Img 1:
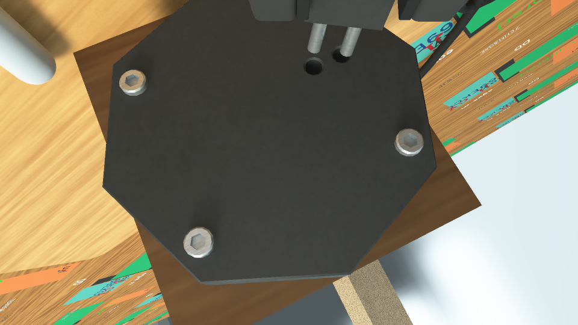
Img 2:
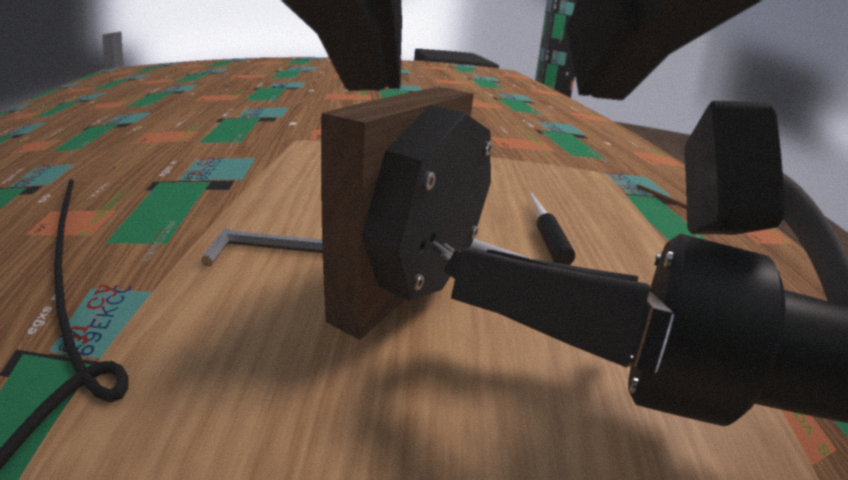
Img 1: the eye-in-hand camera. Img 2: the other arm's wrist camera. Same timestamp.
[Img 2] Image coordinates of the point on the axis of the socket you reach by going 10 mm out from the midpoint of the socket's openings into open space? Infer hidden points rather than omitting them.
(450, 251)
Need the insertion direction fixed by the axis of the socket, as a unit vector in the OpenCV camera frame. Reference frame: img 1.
[0.00, 0.31, 0.95]
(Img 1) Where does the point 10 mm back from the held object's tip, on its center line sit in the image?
(340, 16)
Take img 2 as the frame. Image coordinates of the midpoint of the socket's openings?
(427, 242)
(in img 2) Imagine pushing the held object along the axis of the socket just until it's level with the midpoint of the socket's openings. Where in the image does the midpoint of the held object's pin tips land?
(428, 241)
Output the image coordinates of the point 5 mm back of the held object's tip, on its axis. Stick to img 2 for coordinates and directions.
(448, 252)
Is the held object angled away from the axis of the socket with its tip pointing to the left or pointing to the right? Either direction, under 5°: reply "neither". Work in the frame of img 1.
Left
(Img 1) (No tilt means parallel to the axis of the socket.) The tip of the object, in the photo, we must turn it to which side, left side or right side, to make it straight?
right
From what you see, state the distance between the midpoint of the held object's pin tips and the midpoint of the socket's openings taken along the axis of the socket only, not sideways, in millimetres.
4.8
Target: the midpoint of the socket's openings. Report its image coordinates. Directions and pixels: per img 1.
(327, 60)
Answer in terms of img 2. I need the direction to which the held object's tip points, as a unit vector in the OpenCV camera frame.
[-0.70, -0.51, 0.50]
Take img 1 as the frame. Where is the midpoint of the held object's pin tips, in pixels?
(330, 50)
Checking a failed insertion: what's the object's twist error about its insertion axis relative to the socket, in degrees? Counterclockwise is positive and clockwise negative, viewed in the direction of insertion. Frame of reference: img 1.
-26°
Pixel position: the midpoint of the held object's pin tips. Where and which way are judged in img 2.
(438, 245)
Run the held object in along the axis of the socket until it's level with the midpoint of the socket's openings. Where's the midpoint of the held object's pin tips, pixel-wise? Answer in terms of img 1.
(328, 61)
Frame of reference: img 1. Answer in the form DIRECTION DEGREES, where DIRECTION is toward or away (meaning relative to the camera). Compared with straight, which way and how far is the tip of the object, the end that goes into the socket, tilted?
toward 14
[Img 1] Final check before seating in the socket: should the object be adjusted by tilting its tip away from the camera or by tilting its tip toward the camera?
It should be adjusted by tilting its tip 14° away from the camera.
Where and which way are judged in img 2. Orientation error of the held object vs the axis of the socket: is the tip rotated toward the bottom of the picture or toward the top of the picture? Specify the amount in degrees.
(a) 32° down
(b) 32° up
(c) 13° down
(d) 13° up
d
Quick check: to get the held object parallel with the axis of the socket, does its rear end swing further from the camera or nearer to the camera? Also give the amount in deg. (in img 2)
7° further
